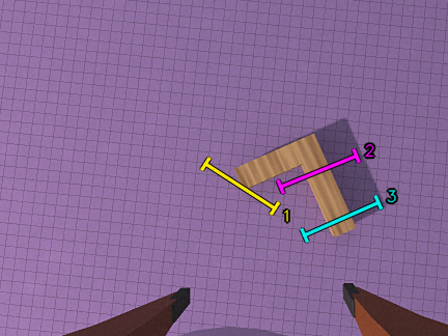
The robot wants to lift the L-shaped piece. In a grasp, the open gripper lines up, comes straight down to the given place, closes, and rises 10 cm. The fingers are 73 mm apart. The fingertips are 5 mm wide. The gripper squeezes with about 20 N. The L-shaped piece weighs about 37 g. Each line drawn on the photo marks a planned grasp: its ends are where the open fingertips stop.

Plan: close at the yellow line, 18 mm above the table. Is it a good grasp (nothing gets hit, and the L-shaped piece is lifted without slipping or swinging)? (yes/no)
no
